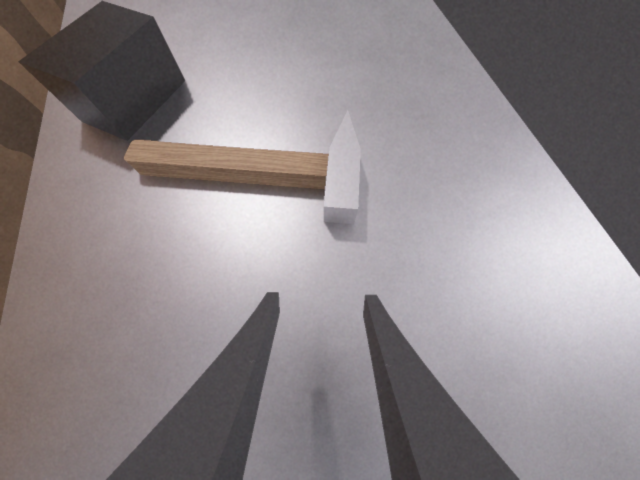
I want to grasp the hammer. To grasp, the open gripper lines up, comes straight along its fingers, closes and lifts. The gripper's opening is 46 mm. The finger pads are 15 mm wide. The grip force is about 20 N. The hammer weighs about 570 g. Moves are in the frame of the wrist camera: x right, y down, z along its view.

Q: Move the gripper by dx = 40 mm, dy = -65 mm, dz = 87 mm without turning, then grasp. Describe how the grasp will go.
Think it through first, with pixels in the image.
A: Open fingertips: [339, 205] and [392, 206]
Their height above the table: 12 mm
Way in: a finger hits the hammer at [341, 207].
Answer: A finger hits the hammer on the way in.

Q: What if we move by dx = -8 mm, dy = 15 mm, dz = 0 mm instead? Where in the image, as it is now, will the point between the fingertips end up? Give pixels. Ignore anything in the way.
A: [307, 330]

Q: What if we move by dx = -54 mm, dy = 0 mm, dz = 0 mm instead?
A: [223, 303]

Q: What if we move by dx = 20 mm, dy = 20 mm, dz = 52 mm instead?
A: [348, 313]

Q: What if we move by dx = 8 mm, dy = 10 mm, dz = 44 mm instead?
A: [332, 302]

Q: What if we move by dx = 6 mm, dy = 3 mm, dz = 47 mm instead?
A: [328, 291]

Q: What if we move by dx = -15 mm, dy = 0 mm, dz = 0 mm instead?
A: [294, 303]

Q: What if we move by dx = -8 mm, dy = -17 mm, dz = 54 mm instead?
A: [310, 263]
